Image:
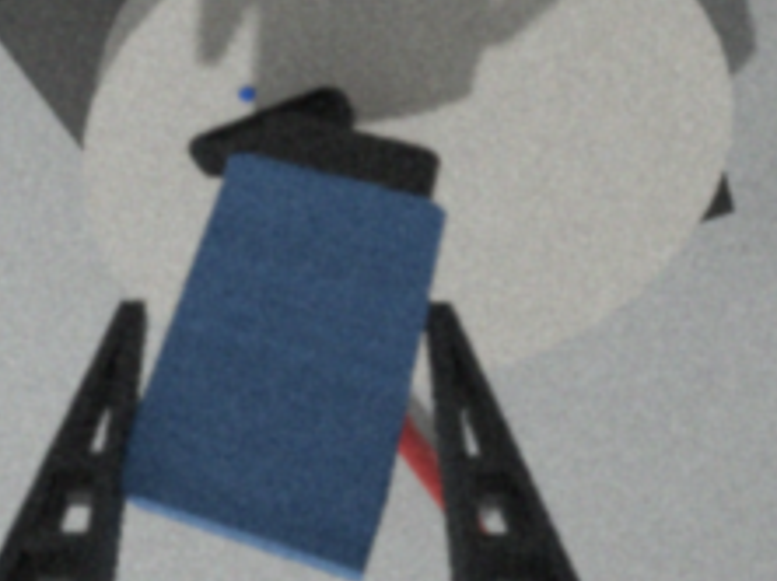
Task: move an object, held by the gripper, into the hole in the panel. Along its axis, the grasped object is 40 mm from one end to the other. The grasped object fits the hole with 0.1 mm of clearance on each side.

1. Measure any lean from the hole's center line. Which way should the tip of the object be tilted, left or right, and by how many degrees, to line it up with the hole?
Left, 21.5 degrees

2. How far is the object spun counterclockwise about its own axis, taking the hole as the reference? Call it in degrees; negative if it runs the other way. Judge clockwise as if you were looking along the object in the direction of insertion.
-24.6

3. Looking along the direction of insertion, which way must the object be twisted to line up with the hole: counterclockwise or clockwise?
counterclockwise

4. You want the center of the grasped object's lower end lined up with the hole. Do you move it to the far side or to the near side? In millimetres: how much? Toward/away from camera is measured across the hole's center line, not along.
Far side, 0.8 mm

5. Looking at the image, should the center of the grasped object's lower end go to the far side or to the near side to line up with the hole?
Far side

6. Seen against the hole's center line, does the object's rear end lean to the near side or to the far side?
Far side
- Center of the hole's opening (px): (271, 134)
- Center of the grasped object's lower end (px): (353, 143)
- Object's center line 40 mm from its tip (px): (241, 532)
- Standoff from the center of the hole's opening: 4.2 mm
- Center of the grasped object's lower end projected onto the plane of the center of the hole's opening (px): (349, 119)
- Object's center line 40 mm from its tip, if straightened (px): (411, 489)
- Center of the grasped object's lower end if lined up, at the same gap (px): (272, 158)
